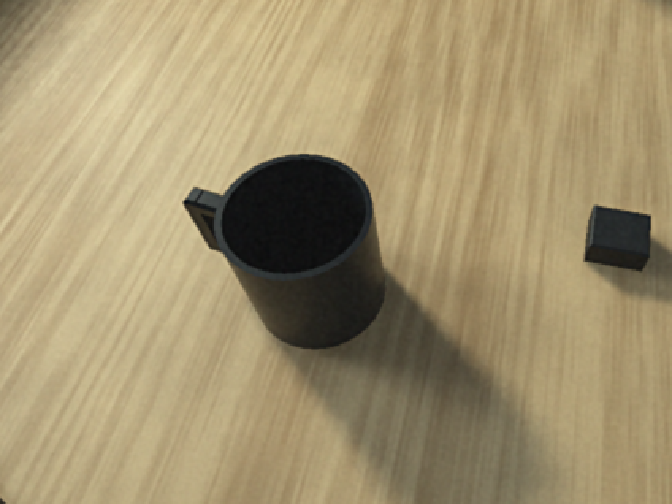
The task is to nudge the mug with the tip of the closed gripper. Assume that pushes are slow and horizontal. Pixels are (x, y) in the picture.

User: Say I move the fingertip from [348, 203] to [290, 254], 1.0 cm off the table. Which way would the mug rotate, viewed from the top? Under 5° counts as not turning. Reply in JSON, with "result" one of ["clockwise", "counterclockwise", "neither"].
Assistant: {"result": "counterclockwise"}
